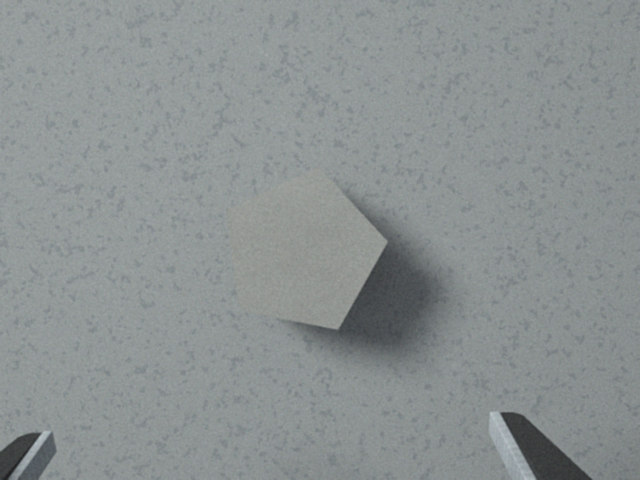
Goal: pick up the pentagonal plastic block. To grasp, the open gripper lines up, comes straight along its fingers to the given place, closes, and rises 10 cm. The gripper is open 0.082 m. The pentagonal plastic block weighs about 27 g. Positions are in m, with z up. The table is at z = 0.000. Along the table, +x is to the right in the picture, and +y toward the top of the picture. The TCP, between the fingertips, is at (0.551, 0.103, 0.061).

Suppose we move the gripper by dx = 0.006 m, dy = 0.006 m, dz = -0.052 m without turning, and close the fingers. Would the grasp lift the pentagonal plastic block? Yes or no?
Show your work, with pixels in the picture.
Open fingertips: (163, 344) and (452, 331)
Their height above the table: 0.009 m
Way in: clear.
Between the pads: nothing. They close 0.004 m to the side of it.
Answer: No

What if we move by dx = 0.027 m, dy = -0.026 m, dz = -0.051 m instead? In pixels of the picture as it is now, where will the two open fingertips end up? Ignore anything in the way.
(238, 454) and (524, 442)

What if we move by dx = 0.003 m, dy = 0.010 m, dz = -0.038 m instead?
(136, 341) and (452, 328)
